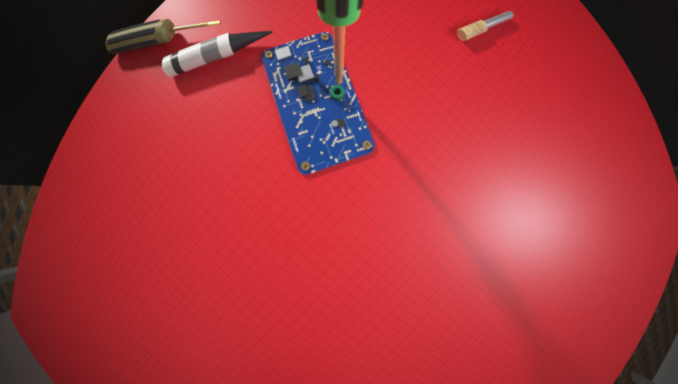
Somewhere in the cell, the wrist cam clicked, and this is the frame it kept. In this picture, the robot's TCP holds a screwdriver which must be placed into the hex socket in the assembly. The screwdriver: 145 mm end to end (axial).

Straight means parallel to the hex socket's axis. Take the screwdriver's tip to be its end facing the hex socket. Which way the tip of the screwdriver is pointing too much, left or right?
It points too much to the right.

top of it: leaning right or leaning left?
left

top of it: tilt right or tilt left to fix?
right

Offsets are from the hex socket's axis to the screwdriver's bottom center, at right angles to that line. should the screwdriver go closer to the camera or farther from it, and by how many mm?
closer to the camera, 4.2 mm

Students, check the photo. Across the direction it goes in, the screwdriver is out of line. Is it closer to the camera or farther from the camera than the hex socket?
Farther

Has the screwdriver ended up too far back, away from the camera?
Yes
